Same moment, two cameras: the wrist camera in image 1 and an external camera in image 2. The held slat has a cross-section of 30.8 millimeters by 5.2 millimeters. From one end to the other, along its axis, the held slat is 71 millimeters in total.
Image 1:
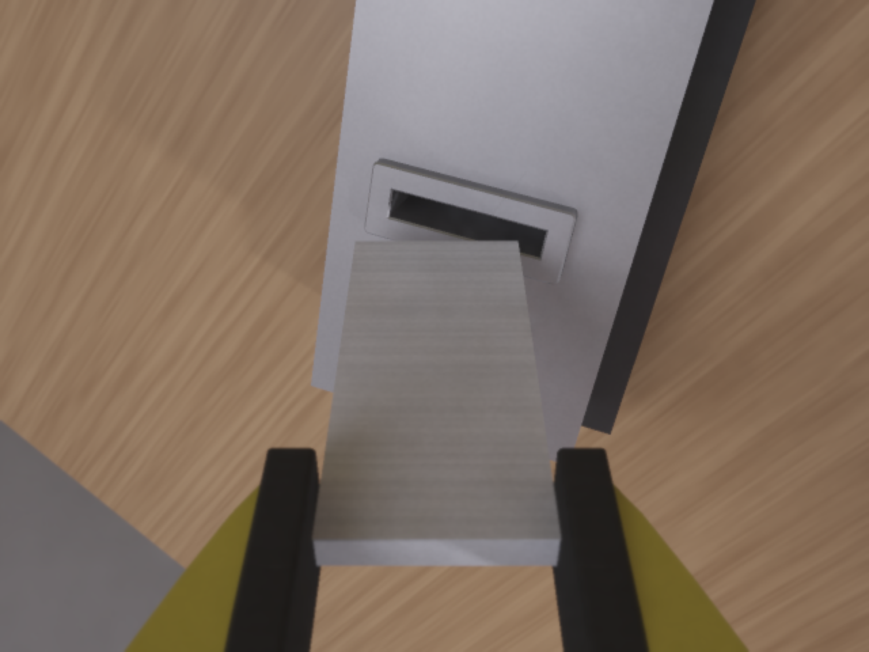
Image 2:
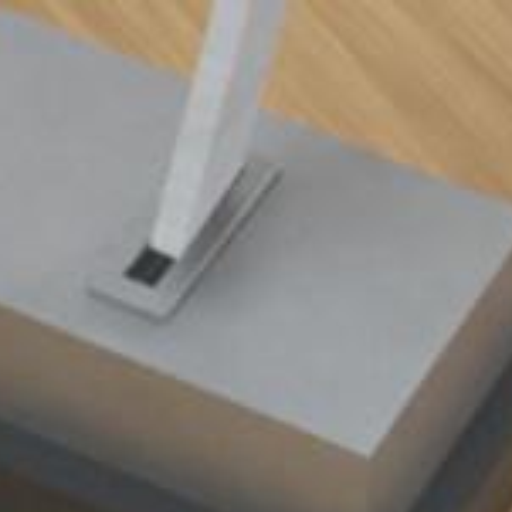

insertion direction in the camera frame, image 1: [0.27, -0.43, 0.86]
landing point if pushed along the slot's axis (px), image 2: (196, 241)
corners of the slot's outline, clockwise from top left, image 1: (392, 190), (546, 231), (539, 258), (388, 217)
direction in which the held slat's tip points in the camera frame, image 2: [-0.29, 0.69, 0.66]

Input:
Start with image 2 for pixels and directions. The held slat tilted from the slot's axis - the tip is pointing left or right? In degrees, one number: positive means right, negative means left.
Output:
-15

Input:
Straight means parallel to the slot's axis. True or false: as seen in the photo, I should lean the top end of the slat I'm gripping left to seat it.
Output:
True
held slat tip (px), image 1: (436, 252)
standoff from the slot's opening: 0.7 cm
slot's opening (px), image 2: (184, 220)

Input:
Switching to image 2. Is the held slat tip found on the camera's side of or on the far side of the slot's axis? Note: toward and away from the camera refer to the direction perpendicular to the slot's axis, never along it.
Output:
camera's side

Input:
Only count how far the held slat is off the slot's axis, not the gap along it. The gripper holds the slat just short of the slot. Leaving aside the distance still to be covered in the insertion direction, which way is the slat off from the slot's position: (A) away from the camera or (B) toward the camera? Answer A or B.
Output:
B
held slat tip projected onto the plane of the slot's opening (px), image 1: (446, 238)
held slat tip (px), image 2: (195, 209)
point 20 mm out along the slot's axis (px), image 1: (437, 261)
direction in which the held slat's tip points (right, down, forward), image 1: [0.00, -0.60, 0.80]

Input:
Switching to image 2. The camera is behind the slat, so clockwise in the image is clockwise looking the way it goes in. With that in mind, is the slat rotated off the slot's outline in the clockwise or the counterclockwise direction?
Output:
It's rotated off in the counterclockwise direction.

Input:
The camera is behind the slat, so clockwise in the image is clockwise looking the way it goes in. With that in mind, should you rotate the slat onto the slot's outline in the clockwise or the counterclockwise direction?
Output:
Rotate it in the clockwise direction.
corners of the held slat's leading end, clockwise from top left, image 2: (211, 161), (239, 173), (178, 259), (149, 247)
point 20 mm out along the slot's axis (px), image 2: (180, 133)

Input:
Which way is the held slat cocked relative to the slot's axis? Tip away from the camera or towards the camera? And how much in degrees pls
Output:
towards, 11 degrees

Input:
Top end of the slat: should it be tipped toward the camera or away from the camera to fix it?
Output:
toward
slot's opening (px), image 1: (465, 224)

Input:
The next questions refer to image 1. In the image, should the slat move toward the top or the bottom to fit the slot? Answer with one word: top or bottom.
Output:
top

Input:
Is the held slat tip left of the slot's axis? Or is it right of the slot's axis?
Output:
left

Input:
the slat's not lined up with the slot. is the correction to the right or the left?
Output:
to the right
